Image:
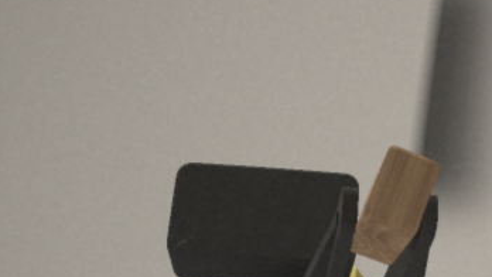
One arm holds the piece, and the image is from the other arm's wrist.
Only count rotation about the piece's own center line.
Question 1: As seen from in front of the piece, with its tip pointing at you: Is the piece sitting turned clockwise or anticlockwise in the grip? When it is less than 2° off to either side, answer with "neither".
clockwise
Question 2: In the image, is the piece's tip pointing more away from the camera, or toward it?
toward
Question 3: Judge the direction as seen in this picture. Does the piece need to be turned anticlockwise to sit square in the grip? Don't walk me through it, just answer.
yes
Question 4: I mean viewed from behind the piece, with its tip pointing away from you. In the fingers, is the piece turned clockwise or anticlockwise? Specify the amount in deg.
anticlockwise, 16.6°
